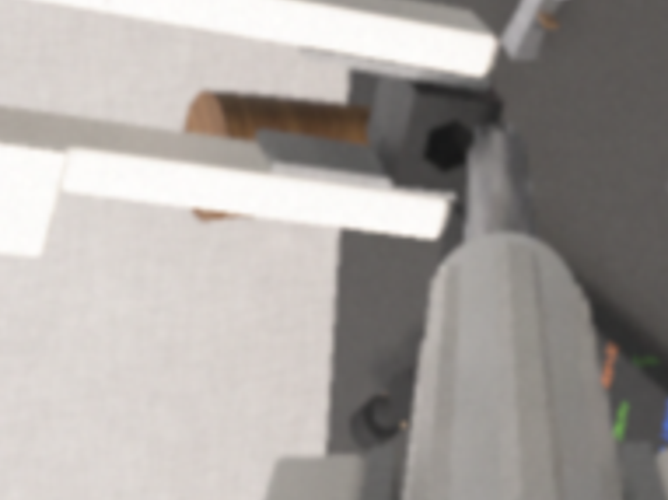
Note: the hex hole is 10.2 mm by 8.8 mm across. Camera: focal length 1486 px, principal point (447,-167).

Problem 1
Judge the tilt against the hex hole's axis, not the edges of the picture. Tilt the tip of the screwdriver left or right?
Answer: Left

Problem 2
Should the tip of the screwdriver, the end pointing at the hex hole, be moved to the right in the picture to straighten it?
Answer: No

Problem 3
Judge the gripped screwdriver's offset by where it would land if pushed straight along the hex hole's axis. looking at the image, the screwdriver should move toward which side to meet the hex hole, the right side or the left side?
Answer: the left side

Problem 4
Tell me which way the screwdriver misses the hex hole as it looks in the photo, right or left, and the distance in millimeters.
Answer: Right, 8 millimeters

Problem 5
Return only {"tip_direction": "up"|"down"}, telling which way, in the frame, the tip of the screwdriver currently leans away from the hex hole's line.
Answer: {"tip_direction": "down"}
